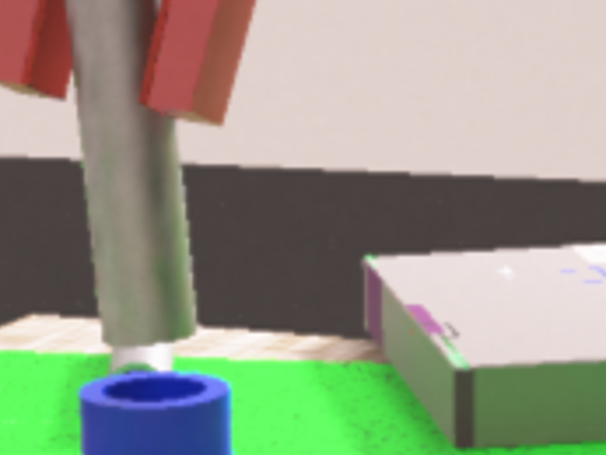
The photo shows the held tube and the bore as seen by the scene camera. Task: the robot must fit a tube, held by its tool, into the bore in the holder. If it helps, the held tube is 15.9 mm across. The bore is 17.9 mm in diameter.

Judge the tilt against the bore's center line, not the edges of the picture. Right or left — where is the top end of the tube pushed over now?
It is pushed over to the left.
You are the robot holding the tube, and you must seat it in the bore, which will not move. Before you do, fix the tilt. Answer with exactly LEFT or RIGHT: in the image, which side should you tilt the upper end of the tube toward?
RIGHT
